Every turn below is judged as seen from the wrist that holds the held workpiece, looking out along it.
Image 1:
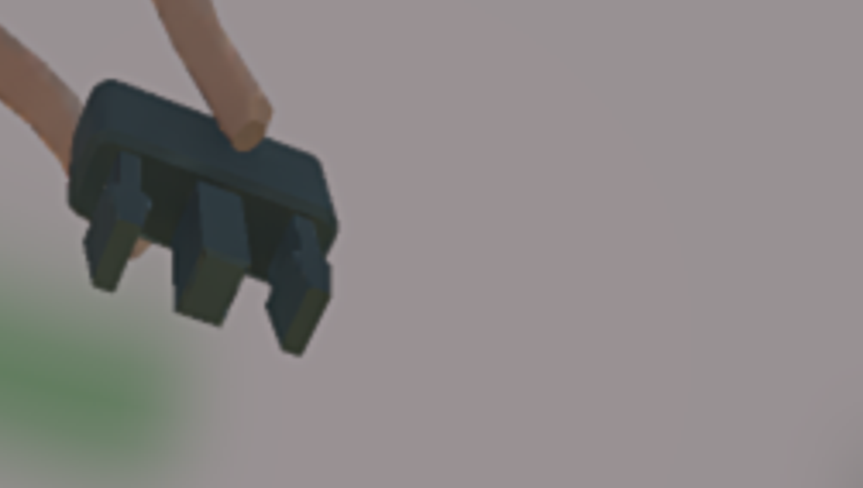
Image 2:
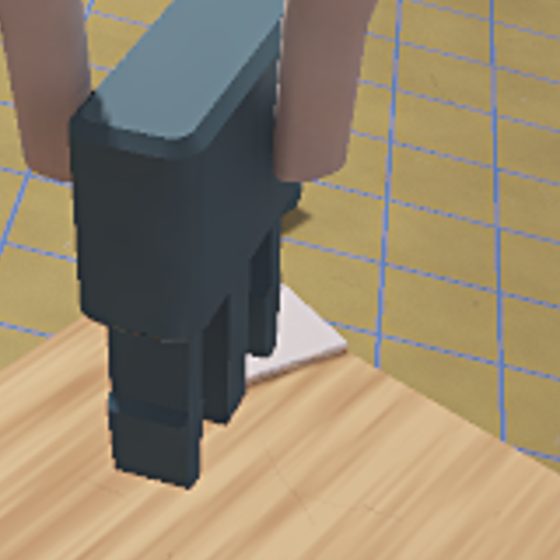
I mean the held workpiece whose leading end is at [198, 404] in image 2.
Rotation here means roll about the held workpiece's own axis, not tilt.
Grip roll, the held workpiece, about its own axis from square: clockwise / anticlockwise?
Clockwise
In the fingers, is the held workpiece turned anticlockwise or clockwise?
Clockwise
